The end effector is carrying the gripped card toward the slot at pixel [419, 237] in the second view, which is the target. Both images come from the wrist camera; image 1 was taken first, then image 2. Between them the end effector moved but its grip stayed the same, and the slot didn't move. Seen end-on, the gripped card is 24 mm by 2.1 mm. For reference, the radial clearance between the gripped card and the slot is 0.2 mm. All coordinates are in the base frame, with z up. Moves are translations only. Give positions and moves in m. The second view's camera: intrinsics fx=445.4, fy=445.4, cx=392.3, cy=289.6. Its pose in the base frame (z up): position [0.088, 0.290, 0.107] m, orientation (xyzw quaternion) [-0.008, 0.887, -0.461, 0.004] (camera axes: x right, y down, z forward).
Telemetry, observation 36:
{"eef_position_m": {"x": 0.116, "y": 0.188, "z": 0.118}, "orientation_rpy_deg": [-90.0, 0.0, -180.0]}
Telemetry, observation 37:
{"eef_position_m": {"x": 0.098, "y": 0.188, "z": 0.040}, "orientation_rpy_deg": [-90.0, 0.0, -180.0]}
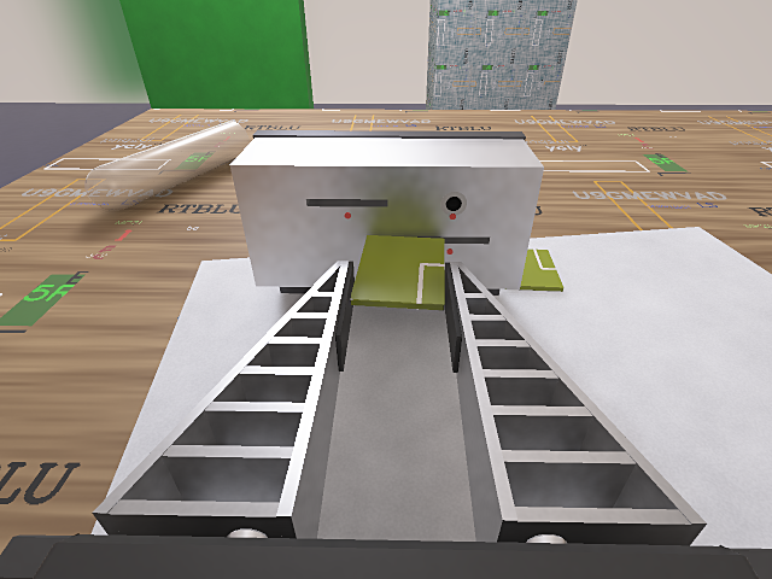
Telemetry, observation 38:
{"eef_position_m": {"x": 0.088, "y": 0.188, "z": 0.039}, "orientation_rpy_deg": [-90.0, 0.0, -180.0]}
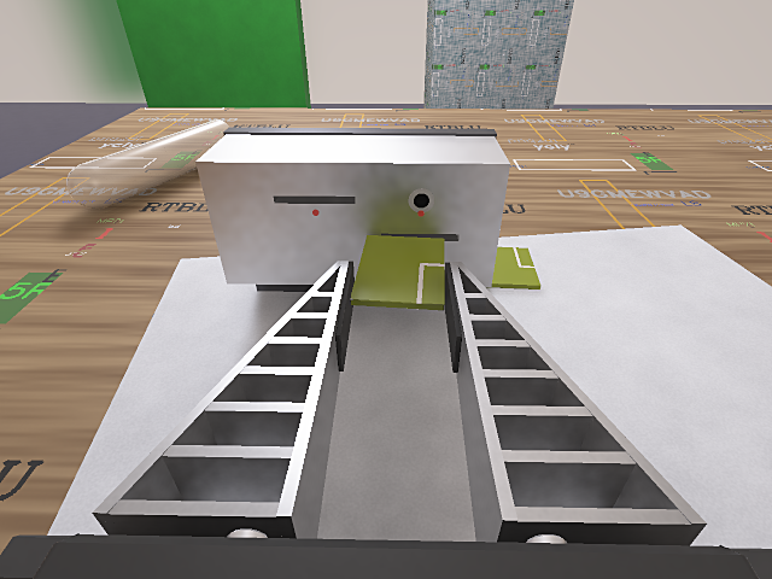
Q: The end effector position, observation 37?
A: {"x": 0.098, "y": 0.188, "z": 0.040}
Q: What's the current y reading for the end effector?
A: 0.188
